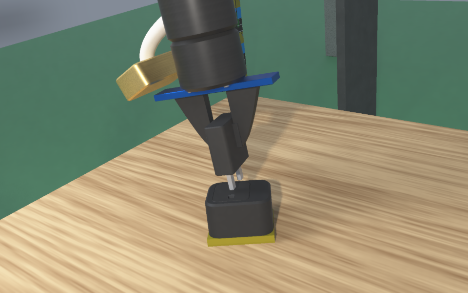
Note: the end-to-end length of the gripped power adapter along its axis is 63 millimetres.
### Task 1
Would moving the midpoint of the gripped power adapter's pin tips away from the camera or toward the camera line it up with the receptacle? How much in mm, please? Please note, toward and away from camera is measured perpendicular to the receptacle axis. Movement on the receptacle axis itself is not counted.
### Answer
Can't tell exactly from this view: probably between 12.0 mm toward and 1.0 mm toward. I'd look again from closer, or from another side.
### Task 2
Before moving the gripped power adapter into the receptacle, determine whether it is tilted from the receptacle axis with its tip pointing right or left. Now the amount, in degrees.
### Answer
right, 6 deg
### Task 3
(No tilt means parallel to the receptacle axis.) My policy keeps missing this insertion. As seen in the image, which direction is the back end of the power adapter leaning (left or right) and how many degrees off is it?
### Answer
Left, 6 degrees
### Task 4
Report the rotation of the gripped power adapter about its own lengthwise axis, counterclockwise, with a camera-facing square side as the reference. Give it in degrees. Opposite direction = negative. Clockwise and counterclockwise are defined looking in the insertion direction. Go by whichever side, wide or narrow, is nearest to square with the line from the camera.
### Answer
-24
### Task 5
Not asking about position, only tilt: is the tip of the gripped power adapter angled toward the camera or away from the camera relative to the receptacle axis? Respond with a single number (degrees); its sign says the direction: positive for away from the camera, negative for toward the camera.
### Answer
-1
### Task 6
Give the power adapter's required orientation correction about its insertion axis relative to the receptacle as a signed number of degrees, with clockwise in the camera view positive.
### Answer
-16°
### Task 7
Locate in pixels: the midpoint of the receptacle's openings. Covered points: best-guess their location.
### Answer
[231, 191]
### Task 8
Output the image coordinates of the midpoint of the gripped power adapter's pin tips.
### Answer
[236, 183]
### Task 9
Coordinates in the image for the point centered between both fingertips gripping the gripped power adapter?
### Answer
[229, 146]
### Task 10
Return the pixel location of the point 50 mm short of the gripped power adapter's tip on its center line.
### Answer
[225, 133]
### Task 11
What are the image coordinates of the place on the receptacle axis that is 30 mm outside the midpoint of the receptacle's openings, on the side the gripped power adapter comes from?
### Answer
[228, 160]
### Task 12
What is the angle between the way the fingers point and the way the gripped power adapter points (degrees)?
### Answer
0 deg
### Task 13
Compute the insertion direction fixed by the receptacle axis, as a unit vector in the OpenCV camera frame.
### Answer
[0.10, 0.95, 0.31]
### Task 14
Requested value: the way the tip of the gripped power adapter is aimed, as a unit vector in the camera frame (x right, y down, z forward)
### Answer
[0.21, 0.93, 0.29]
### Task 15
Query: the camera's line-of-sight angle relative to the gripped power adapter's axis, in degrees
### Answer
69 deg
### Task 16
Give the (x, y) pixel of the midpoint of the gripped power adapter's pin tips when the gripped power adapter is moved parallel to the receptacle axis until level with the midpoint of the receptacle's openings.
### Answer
[237, 187]
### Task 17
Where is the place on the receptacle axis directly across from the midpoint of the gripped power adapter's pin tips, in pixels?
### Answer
[231, 188]
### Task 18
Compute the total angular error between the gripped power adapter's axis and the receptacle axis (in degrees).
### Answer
6 deg
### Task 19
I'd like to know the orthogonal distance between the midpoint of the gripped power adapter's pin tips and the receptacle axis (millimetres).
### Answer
10.8 mm
